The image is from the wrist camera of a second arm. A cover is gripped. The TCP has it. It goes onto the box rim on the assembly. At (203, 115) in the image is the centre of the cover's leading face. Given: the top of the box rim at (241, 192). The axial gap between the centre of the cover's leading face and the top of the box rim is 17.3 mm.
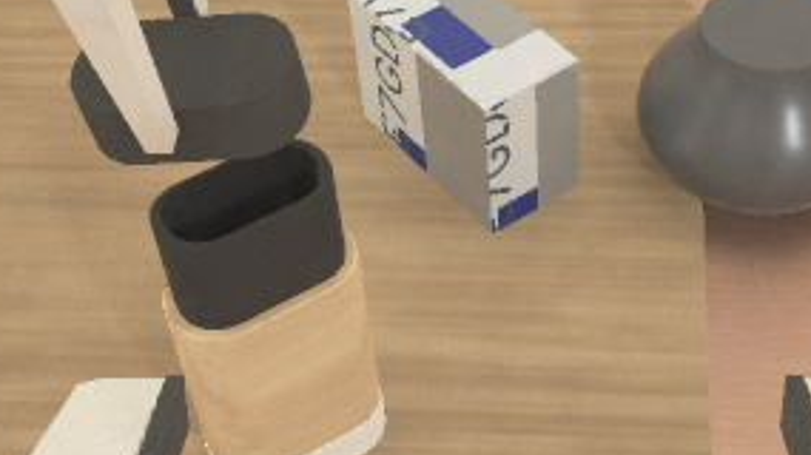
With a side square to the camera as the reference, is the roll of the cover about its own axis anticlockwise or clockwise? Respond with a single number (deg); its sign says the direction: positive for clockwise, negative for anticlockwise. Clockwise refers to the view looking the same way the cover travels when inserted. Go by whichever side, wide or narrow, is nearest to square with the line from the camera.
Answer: 23.9

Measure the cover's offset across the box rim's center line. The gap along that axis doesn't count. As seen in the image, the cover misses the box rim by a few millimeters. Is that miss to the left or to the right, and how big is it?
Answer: To the left, 3.7 mm

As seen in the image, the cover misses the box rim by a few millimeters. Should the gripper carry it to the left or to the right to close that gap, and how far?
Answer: To the right, 3.7 mm

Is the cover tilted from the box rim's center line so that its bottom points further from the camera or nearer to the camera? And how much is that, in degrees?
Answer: further, 1.8°

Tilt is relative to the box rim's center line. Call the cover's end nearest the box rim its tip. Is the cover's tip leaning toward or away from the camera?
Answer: It's leaning away from the camera.

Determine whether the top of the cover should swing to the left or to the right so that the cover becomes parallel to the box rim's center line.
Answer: right

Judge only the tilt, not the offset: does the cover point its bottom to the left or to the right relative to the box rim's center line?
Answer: right

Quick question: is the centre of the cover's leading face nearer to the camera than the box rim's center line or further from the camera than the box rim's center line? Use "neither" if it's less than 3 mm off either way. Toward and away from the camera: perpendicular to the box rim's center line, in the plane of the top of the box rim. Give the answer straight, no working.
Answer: further

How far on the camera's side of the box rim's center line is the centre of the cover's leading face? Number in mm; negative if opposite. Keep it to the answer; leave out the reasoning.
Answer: -4.2

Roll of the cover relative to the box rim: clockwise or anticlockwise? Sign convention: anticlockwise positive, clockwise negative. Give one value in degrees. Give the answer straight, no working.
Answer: -35.9
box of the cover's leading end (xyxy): [95, 67, 311, 166]
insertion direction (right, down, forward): [0.05, 0.67, 0.74]
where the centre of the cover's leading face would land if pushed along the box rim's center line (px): (219, 182)
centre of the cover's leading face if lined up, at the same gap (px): (226, 125)
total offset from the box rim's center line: 5.6 mm
